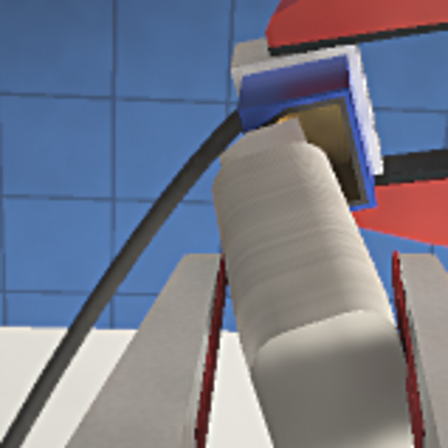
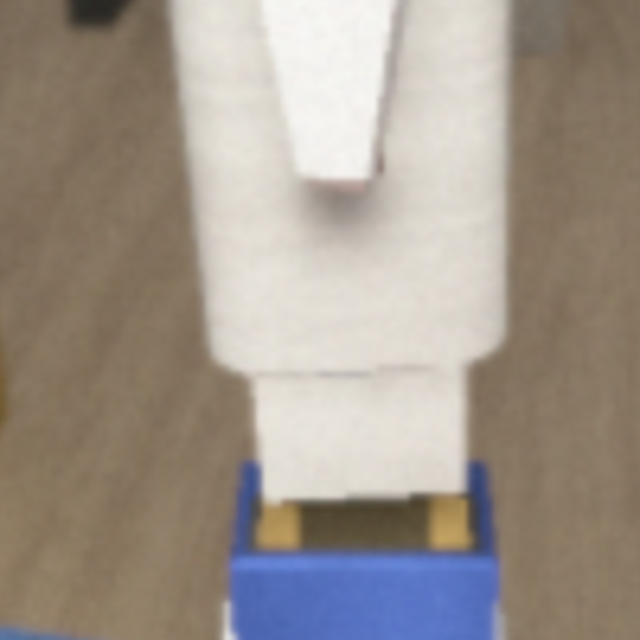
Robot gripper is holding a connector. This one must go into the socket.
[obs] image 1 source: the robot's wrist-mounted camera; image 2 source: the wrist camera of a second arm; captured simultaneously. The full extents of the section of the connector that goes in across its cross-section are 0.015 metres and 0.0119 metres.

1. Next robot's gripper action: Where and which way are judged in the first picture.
Swing the connector's back end 10° left, pivoting on its tip. Move the connector 5 mm right and 2 mm towards the camera. Then push it straight in.
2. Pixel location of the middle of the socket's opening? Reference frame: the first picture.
(308, 160)
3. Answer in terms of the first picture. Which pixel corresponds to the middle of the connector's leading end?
(269, 175)
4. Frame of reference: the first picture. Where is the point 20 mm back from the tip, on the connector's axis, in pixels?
(292, 250)
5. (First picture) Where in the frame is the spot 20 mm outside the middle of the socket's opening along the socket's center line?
(308, 233)
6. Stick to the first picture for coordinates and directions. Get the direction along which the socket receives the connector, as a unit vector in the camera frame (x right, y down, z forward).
[0.00, -0.34, 0.94]
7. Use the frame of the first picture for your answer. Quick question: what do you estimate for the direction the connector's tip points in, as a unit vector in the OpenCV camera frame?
[-0.18, -0.34, 0.92]
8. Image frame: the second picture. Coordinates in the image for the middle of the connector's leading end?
(363, 451)
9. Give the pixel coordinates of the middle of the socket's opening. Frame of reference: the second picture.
(364, 508)
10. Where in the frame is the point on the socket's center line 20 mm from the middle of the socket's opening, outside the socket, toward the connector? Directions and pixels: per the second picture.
(364, 253)
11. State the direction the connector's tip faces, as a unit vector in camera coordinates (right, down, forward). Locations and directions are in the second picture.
[0.06, 0.72, 0.70]
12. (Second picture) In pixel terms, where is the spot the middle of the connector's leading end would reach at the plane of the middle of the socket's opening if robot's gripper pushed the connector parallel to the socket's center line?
(363, 473)
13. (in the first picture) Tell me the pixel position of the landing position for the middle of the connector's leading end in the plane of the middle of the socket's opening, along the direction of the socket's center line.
(269, 168)
